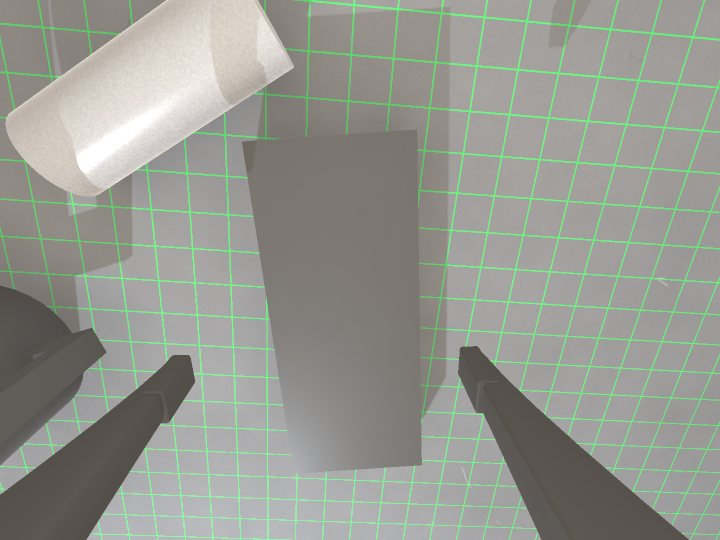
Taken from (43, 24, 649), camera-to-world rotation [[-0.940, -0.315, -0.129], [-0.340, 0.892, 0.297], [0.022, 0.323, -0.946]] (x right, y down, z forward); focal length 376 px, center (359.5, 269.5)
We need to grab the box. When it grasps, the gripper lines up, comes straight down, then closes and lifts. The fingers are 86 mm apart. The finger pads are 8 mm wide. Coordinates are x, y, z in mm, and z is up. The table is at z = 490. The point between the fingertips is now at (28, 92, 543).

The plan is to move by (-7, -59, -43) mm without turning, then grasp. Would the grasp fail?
Yes.

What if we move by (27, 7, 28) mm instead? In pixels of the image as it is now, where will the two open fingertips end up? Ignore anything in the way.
(36, 423) and (381, 412)

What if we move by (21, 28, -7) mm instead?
(124, 405) and (366, 397)

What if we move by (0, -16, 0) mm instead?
(204, 326) and (479, 318)
